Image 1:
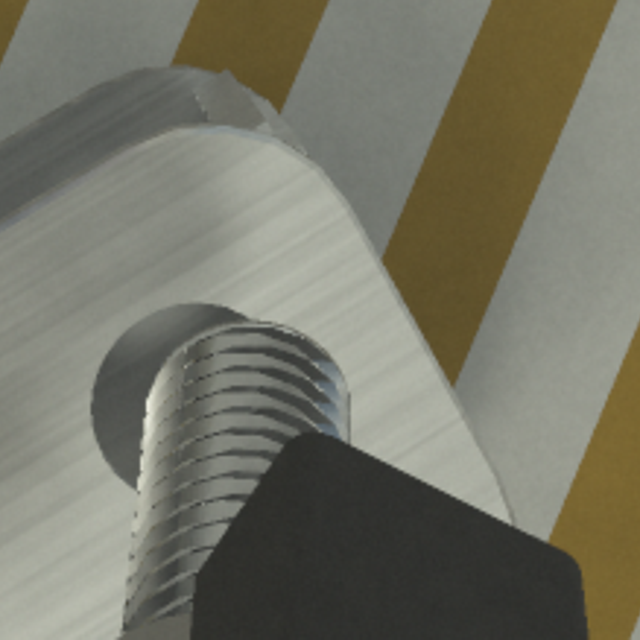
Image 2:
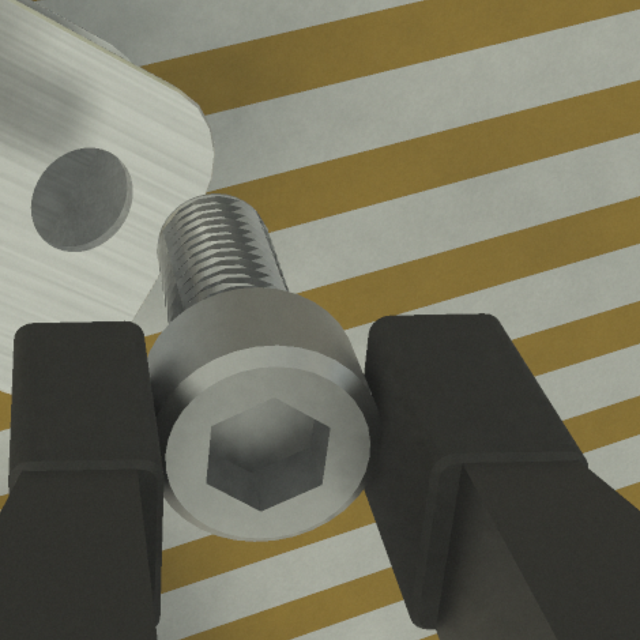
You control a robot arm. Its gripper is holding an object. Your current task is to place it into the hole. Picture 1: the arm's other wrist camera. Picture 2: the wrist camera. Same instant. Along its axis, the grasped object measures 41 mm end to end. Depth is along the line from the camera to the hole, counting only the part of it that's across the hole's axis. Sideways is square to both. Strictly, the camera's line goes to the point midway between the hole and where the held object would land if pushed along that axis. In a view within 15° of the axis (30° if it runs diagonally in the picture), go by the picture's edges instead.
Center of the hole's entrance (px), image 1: [191, 403]
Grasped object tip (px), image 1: [250, 403]
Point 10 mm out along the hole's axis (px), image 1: [211, 450]
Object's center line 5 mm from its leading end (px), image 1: [246, 456]
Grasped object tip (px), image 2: [211, 243]
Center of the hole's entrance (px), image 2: [82, 200]
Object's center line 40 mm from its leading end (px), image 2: [264, 446]
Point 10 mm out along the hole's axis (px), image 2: [115, 231]
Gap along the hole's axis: 22.0 mm
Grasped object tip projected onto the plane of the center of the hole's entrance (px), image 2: [128, 174]
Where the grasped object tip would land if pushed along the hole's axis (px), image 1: [202, 305]
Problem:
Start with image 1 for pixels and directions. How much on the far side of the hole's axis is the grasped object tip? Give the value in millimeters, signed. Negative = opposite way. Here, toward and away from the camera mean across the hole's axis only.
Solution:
-5.5
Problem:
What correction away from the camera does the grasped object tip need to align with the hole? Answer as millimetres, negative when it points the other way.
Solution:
5.5
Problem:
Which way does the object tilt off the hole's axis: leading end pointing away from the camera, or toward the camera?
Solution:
Toward
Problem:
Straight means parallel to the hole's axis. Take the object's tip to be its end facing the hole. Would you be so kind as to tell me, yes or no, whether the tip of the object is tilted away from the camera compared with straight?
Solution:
No
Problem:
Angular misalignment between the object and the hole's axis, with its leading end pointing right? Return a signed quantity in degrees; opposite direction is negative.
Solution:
16
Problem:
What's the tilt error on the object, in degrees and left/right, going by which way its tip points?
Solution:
16° right
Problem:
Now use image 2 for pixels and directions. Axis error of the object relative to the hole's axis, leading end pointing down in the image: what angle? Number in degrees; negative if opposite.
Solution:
-14
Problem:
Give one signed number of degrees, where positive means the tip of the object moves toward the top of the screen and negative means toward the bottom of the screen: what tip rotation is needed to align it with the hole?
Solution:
-14
